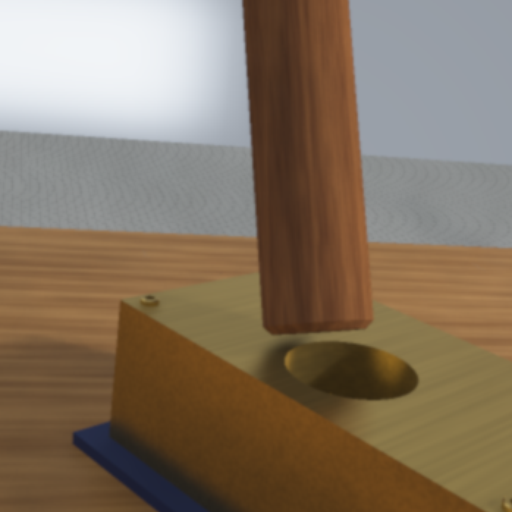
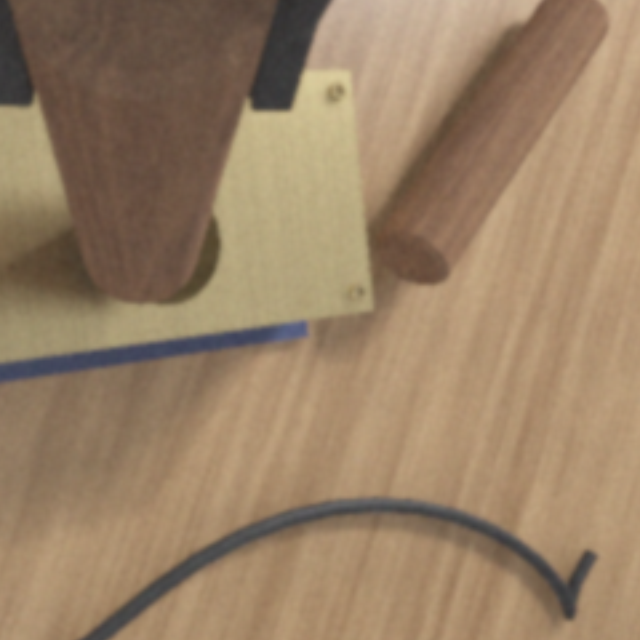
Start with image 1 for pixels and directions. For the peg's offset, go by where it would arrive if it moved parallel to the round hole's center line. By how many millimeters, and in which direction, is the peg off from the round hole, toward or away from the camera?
4.7 mm away from the camera
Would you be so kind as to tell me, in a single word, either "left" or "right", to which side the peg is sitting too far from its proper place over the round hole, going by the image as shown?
left
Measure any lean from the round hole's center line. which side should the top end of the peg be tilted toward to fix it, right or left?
right
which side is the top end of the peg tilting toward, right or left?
left
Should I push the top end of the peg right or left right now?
Right
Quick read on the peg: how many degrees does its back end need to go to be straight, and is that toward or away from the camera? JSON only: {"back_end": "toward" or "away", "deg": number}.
{"back_end": "toward", "deg": 23}
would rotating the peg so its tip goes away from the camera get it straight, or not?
yes
